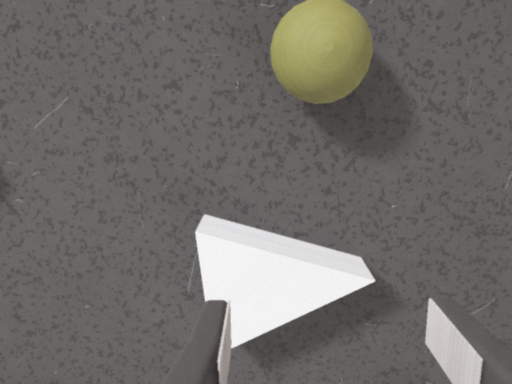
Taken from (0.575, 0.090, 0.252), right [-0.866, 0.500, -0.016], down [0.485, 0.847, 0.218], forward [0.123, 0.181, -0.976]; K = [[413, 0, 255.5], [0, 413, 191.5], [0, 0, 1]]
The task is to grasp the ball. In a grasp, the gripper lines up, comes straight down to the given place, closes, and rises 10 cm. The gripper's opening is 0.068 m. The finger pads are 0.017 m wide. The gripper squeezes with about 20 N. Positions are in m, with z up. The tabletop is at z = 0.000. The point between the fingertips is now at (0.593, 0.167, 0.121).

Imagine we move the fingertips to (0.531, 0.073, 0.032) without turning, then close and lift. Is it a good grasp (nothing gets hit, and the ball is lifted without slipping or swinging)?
Yes
